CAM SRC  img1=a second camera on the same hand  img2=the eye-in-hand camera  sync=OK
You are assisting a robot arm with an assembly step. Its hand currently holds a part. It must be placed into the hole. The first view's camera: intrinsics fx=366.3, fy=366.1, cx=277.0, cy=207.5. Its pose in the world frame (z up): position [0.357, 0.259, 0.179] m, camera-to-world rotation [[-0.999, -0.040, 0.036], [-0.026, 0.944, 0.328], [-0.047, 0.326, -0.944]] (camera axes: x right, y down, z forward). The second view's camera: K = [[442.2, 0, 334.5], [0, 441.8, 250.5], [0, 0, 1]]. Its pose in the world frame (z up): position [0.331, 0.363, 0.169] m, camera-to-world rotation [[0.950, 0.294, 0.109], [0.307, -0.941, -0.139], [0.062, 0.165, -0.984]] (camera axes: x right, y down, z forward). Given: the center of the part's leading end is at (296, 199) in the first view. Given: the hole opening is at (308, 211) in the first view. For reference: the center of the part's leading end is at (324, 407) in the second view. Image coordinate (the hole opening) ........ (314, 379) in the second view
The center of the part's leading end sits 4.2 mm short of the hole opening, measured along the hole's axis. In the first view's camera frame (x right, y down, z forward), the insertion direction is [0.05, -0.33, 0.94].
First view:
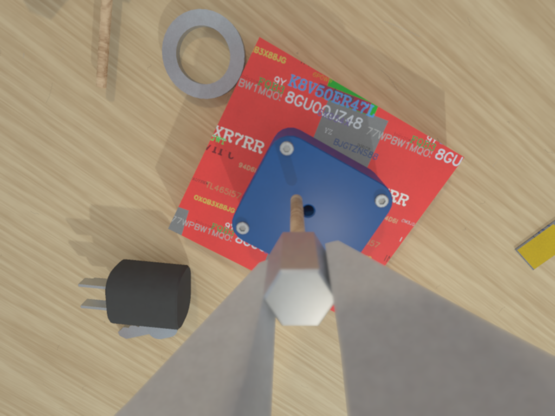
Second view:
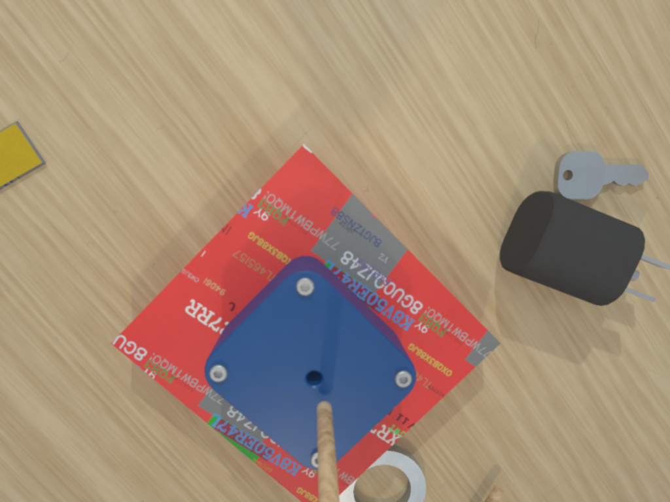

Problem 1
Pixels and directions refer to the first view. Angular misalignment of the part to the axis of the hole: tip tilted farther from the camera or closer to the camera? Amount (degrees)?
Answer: 0°

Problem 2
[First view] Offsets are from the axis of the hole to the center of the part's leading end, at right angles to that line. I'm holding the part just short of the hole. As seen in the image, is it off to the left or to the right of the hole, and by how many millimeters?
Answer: To the left, 4.2 mm

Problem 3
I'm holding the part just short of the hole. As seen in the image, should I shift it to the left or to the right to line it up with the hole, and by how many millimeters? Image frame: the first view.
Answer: To the right, 4.2 mm

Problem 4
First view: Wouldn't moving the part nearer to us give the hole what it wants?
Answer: No

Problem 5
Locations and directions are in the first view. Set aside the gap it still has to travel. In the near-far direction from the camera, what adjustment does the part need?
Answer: Move it farther from the camera.

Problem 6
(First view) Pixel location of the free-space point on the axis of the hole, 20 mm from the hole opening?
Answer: (310, 230)

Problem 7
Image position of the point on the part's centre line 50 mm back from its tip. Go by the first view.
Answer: (298, 261)

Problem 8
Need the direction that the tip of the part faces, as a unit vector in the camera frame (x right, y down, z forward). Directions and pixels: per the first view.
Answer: [0.04, -0.32, 0.95]

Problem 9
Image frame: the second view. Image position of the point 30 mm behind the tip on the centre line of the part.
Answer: (327, 476)

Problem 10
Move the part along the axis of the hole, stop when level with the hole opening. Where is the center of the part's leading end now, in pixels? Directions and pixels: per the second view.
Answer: (323, 400)

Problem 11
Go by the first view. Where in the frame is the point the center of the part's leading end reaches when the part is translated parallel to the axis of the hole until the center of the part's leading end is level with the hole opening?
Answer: (296, 196)
